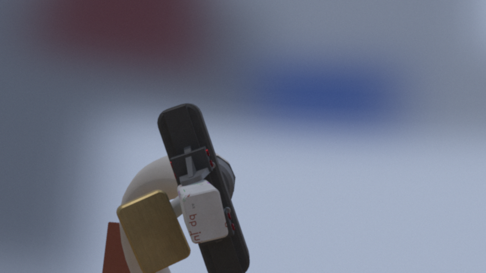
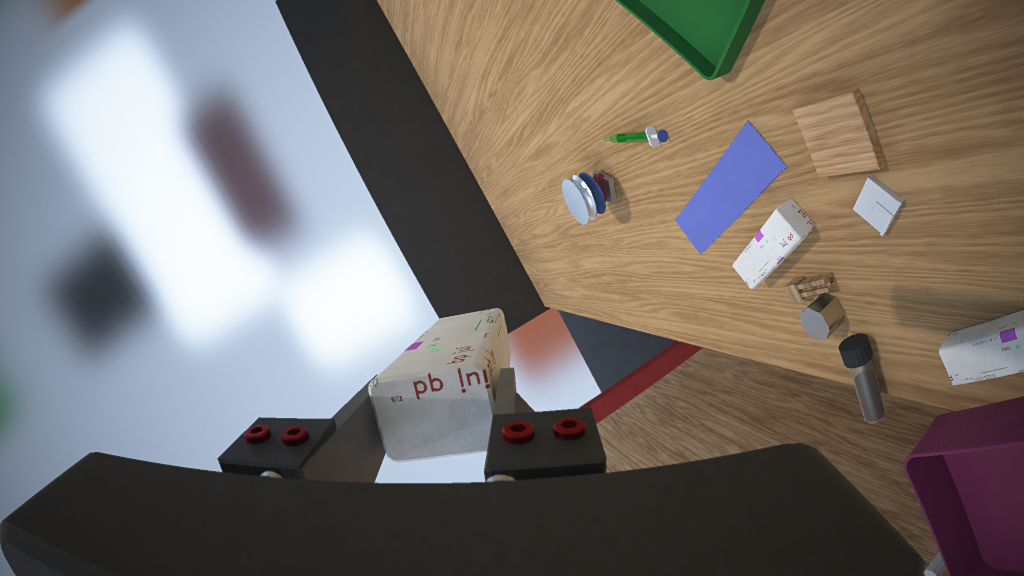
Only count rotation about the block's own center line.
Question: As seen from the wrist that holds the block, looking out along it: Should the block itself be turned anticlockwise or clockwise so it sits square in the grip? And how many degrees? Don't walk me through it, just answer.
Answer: 6° clockwise
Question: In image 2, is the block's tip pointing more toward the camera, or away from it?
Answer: Away
